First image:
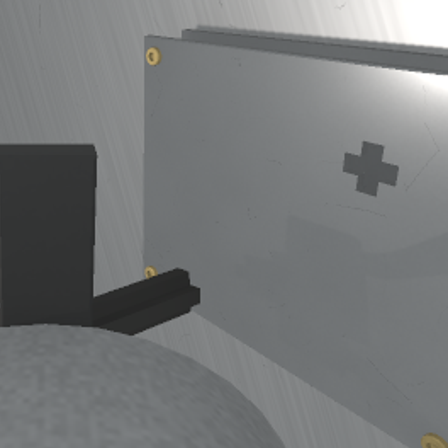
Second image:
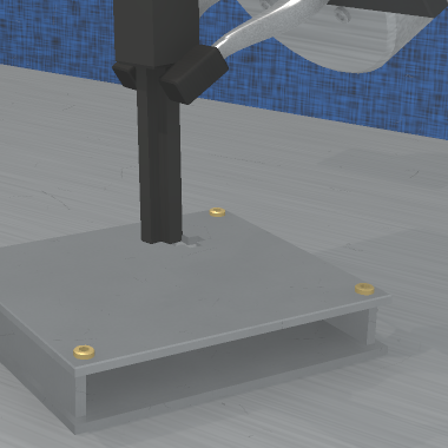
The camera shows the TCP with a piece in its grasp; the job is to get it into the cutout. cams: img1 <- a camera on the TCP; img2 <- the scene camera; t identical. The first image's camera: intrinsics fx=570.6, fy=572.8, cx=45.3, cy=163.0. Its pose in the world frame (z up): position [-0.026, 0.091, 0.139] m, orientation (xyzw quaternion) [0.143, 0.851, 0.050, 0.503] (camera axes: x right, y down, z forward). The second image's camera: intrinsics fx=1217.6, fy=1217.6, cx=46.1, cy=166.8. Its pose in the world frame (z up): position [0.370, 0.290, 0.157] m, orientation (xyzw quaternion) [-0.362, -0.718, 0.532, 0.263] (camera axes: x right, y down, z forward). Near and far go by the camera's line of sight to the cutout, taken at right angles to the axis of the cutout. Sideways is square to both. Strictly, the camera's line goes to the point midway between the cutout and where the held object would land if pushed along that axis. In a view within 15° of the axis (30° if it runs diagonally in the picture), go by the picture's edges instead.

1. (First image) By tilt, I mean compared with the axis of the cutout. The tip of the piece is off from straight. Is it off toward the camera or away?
away

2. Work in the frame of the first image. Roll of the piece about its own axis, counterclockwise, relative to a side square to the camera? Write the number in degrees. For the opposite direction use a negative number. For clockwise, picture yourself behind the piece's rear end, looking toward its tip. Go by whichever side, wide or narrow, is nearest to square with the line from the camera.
-30

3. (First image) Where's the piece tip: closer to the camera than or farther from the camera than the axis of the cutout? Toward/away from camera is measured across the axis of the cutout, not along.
Farther

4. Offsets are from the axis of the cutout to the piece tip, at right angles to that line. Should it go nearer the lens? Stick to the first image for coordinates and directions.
Yes

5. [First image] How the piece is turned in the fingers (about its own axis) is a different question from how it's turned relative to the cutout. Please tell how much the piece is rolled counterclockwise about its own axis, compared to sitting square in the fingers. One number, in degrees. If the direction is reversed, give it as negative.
10

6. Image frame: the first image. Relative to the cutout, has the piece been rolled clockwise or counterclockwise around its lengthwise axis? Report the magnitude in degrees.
10 degrees counterclockwise

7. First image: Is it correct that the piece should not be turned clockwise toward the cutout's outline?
No

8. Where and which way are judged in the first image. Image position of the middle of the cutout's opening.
(369, 168)

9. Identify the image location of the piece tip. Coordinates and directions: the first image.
(185, 289)

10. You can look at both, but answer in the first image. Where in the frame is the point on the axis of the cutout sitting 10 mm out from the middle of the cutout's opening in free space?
(342, 180)

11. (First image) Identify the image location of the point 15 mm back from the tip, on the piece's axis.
(143, 305)

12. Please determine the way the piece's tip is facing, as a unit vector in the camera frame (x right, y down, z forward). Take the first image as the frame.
[0.85, -0.16, 0.50]

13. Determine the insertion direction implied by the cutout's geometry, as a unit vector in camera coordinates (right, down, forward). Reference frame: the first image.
[0.84, -0.23, 0.49]

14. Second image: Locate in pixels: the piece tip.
(161, 238)

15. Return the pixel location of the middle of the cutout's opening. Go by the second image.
(186, 240)

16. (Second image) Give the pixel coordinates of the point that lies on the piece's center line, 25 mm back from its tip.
(159, 150)

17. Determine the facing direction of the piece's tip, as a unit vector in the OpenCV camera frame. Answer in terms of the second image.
[0.05, 0.97, 0.24]

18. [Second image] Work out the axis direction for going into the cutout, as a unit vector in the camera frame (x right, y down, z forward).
[0.01, 0.96, 0.29]

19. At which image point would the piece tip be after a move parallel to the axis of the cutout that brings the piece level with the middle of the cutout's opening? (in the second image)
(160, 304)

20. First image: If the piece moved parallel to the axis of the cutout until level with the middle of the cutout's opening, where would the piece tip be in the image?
(234, 266)

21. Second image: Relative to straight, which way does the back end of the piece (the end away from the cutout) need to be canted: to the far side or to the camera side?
Camera side

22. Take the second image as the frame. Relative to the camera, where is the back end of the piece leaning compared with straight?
Away from the camera
